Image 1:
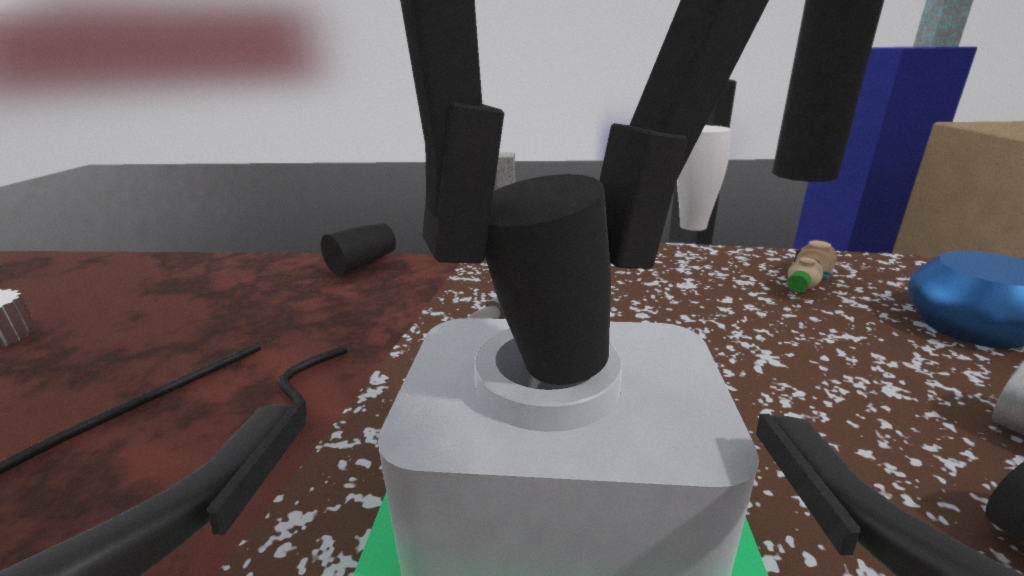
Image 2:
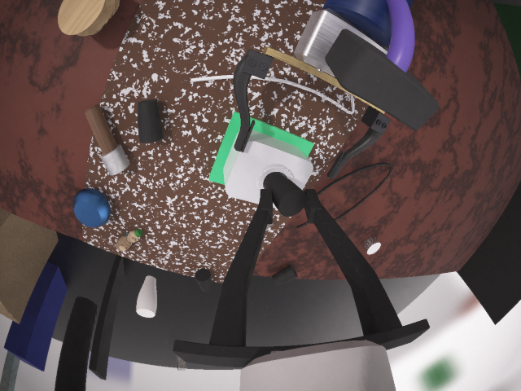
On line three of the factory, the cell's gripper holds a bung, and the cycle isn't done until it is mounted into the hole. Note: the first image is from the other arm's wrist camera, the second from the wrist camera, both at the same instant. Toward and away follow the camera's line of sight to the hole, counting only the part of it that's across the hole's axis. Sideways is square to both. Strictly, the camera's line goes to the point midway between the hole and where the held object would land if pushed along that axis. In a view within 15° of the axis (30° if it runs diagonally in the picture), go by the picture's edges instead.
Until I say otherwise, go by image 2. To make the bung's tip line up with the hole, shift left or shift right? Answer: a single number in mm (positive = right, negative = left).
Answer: 1.4
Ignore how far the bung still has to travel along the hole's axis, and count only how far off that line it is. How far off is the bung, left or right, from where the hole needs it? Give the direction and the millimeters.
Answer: 1.4 mm left
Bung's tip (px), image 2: (272, 181)
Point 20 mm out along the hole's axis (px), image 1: (547, 279)
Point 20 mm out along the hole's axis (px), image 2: (281, 195)
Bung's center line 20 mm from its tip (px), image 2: (282, 192)
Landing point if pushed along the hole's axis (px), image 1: (566, 363)
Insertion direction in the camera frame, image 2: [-0.18, -0.53, 0.83]
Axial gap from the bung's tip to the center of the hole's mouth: 1.9 mm
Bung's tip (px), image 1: (566, 356)
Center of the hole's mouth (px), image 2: (275, 183)
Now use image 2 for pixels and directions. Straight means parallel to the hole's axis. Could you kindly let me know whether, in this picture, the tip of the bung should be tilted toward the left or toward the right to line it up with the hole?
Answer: The tip should be tilted toward the right.
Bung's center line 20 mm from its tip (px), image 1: (552, 280)
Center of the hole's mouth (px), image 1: (547, 358)
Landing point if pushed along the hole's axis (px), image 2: (272, 180)
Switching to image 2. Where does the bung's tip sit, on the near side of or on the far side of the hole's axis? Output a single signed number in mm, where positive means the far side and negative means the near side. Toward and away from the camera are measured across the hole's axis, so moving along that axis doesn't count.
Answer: -4.7
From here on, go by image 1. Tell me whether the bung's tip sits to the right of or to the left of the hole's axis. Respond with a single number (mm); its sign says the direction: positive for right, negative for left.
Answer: 4.4
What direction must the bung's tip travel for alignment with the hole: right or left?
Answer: Left
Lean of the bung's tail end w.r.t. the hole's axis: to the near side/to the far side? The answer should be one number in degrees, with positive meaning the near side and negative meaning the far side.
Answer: 5
